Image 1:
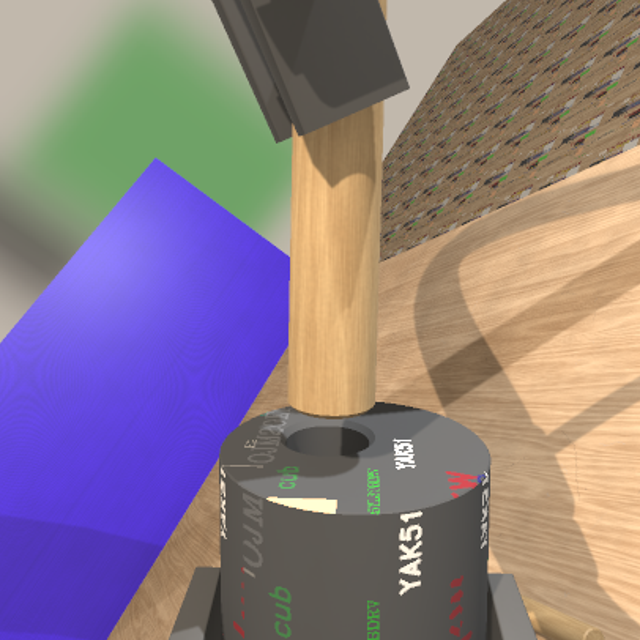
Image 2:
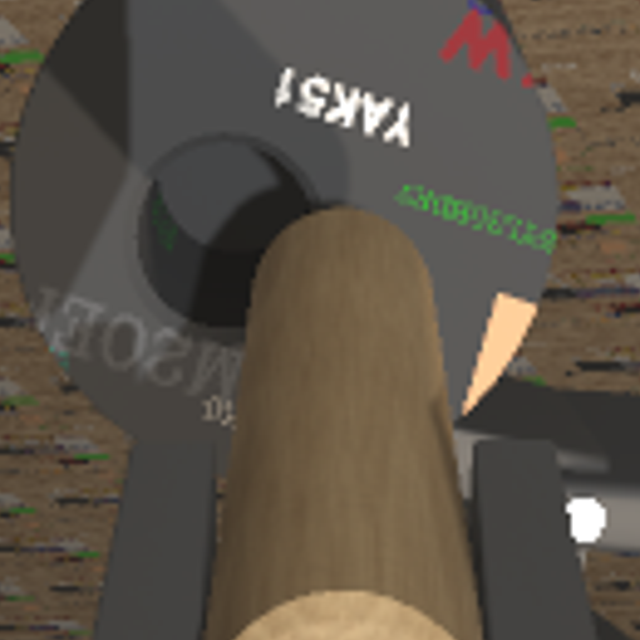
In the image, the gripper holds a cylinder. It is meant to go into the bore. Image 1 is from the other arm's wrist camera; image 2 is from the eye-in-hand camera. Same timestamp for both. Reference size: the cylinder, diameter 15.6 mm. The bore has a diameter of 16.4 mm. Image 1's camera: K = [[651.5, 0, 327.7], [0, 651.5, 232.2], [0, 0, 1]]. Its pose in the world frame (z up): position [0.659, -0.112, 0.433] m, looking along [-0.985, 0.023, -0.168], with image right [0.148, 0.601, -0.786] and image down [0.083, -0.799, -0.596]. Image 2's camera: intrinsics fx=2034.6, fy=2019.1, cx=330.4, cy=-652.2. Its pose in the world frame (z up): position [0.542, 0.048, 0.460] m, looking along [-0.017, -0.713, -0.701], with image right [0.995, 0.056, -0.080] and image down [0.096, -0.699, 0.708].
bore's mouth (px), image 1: [327, 436]
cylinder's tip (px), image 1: [331, 405]
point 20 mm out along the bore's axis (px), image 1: [327, 335]
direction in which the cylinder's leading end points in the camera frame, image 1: [-0.02, 1.00, 0.08]
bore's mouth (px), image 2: [225, 238]
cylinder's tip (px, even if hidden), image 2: [342, 299]
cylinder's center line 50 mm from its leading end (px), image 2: [343, 554]
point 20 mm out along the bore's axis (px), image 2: [211, 314]
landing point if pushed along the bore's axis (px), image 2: [342, 262]
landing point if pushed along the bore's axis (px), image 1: [330, 460]
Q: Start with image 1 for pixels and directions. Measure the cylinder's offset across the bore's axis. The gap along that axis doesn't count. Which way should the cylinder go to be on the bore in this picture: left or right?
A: left
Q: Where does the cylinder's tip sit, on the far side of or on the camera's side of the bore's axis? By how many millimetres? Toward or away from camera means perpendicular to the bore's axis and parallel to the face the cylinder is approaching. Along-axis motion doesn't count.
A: camera's side, 10.8 mm
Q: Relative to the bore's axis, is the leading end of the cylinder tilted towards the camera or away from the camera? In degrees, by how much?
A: 0 degrees
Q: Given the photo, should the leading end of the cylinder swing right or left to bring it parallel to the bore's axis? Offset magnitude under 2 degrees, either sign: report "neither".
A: neither
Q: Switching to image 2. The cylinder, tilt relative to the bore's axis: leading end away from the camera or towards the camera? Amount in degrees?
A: away, 1 degree
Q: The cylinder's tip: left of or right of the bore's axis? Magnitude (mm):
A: right, 10.8 mm
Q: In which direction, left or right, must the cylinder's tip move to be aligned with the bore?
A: left
